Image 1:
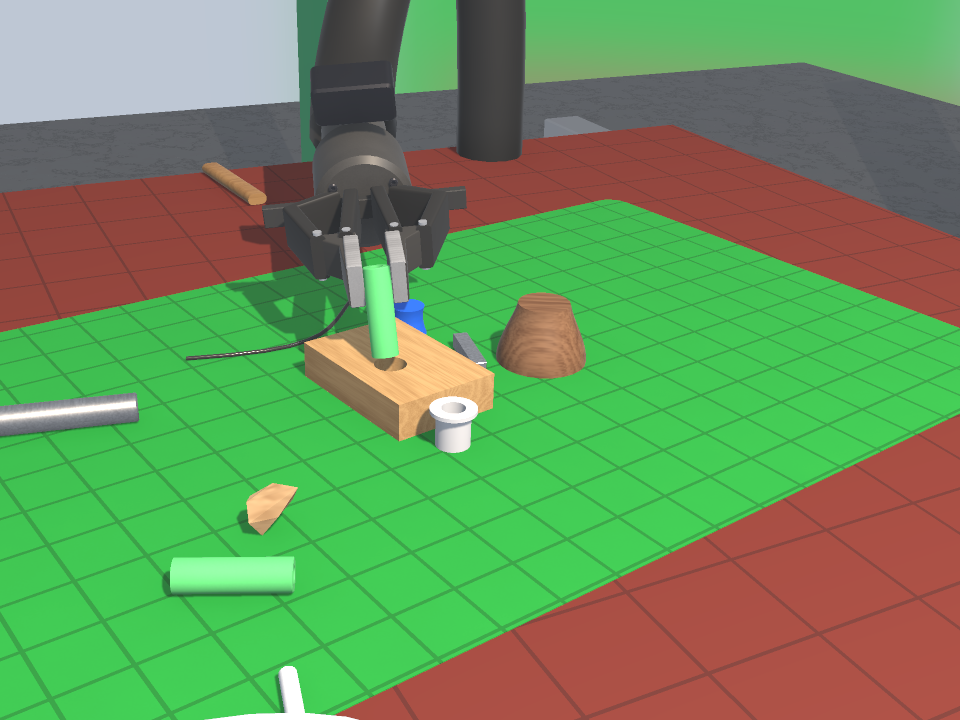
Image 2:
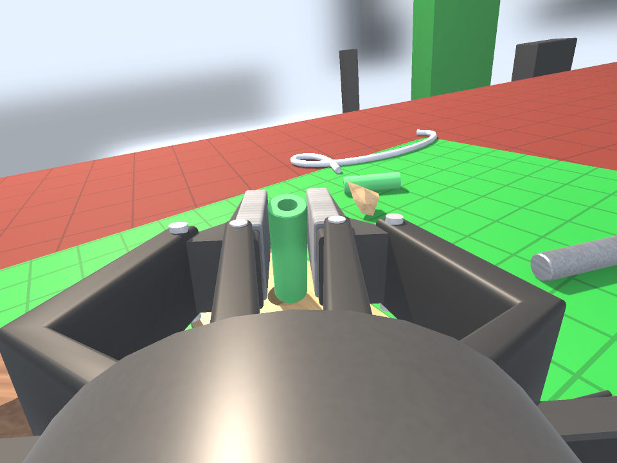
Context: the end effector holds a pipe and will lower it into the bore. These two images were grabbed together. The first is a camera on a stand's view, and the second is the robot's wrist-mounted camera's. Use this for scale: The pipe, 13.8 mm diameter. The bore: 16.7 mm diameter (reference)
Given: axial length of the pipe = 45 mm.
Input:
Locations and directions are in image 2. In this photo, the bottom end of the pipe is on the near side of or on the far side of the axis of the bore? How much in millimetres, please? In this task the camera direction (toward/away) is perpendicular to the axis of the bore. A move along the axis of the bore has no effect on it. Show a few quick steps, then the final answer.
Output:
Image 2: tip at (290, 290), bore at (286, 293)
Image 1: tip at (385, 355), bore at (390, 364)
Let g be the gap along the axis, d the offset away from image 2's camera, and s the offset to the right in image 2
s ≈ 2.1 mm
In image 2 it looks 1.0 mm out along the axis: 0.8 g + 0.59 d = 1.0
In image 1 it looks 4.4 mm out along the axis: 0.9 g - 0.43 d - 0.07 s = 4.4
Solving: g = 3.6 mm, d = -3.1 mm
Answer: near side, 3.1 mm
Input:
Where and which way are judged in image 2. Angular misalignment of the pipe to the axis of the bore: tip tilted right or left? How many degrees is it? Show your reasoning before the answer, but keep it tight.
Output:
Tip at (290, 290)
30 mm back along its center line: (288, 237)
If it were straight, that would be at (281, 227)
The difference has a component of 5.5 px right
At about 2.63 px/mm, that's 5.5 / 2.63 = 2.1 mm
Its top leans asin(2.1 / 30) = 4° that way, so its tip points left
Answer: left, 4 degrees
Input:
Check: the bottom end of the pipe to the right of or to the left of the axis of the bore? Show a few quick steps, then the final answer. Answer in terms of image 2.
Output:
Tip at (290, 290), bore at (286, 293)
Gap along the axis ≈ 3.5 mm
Pushed straight in, it lands at (291, 296)
Its miss has a component of 4.8 px right
Scale that way ≈ 2.31 px/mm
Offset = 4.8 / 2.31 = 2.1 mm
Answer: right
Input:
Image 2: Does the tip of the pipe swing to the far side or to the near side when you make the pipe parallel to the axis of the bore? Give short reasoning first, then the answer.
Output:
If it were straight, the pipe would be seen about 54° from end-on
It's seen about 40° from end-on
Its top leans 54 - 40 = 14° to the near side, so its tip points to the far side
Answer: near side
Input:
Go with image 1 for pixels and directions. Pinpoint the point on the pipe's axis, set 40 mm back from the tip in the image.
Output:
(377, 277)
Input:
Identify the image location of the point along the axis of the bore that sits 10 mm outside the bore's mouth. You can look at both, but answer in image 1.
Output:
(390, 346)
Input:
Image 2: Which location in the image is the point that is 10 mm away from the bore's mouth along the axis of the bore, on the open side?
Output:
(283, 274)
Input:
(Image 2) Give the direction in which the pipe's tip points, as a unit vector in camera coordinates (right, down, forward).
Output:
[0.00, 0.75, 0.66]
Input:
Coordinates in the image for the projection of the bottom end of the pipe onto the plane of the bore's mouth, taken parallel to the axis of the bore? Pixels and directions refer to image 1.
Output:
(385, 361)
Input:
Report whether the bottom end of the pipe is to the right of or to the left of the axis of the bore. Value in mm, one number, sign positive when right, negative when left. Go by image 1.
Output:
-2.5
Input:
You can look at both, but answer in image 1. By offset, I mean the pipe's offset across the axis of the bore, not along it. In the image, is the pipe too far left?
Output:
Yes
